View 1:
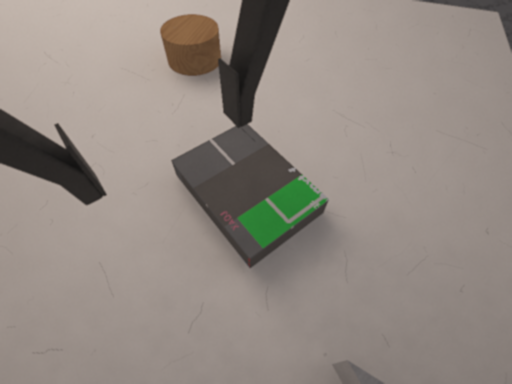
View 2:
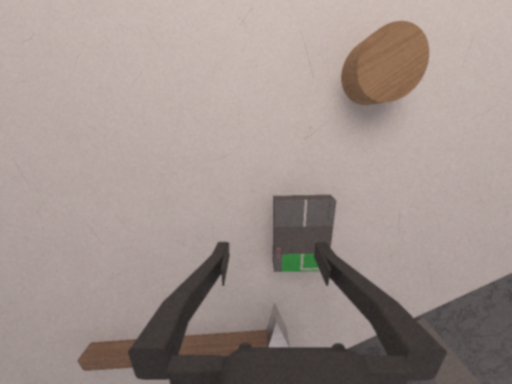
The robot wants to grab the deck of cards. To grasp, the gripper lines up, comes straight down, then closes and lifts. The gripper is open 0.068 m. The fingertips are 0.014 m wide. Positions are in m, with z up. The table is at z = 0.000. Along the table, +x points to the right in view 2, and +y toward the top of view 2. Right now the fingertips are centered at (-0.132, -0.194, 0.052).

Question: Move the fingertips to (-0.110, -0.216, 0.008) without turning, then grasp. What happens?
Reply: A finger hits the deck of cards on the way in.
